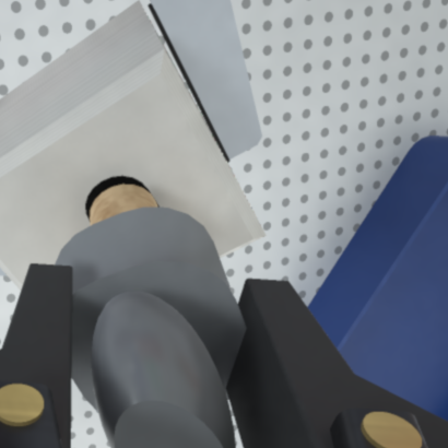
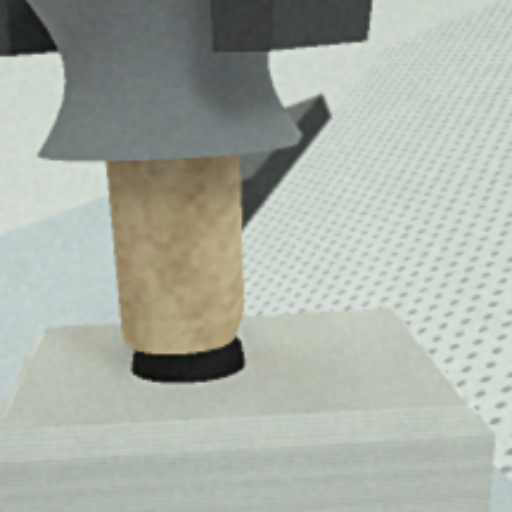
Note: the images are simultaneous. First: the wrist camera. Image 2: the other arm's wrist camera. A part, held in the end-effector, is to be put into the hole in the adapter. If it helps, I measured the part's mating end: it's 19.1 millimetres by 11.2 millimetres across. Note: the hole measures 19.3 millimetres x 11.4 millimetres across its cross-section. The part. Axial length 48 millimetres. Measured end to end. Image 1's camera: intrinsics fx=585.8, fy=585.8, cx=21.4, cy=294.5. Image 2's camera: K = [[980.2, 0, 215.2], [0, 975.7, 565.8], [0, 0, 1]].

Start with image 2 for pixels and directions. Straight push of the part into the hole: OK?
No. Roll the part 9 degrees anticlockwise, as seen from its tail end. Then guide it straight in.
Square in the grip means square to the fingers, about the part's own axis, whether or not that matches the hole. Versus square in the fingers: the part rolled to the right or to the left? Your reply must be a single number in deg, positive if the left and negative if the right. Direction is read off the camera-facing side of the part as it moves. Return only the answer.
-29
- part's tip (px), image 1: [131, 230]
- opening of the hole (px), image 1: [130, 223]
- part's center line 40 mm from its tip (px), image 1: [164, 409]
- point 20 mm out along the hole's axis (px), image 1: [142, 292]
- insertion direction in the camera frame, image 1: [0.05, -0.61, 0.79]
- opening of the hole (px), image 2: [188, 354]
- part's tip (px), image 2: [186, 328]
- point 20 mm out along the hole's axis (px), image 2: [175, 144]
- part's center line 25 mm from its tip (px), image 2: [168, 50]
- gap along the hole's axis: 3 mm
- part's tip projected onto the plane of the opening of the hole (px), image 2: [187, 355]
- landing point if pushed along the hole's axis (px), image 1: [130, 222]
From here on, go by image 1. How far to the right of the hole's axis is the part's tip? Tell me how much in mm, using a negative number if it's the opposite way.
0
